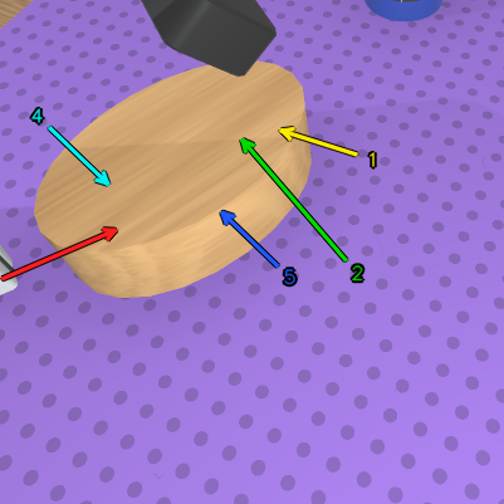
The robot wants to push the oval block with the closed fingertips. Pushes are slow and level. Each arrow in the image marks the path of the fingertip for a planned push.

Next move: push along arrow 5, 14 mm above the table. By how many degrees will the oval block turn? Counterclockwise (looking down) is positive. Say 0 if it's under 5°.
0
